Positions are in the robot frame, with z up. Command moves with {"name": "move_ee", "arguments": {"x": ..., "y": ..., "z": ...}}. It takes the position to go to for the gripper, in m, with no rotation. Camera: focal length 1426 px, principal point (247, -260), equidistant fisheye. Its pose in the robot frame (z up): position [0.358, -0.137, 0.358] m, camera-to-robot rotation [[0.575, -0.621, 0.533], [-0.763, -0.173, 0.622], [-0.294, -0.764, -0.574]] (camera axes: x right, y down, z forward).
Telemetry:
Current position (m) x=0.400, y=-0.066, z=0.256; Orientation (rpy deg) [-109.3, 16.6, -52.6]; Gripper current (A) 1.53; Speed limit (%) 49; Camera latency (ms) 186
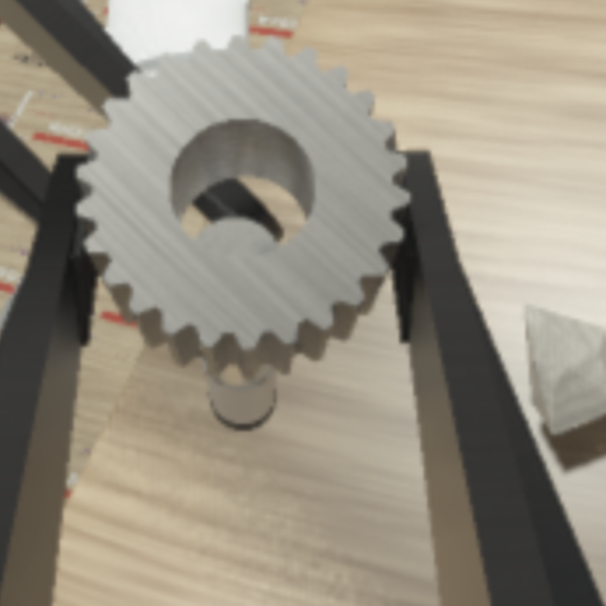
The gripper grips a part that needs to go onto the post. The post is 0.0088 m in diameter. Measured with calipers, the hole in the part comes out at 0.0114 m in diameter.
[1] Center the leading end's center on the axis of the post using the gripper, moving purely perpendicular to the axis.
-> {"name": "move_ee", "arguments": {"x": 0.399, "y": -0.065, "z": 0.256}}
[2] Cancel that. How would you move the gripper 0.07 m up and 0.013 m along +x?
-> {"name": "move_ee", "arguments": {"x": 0.413, "y": -0.066, "z": 0.326}}
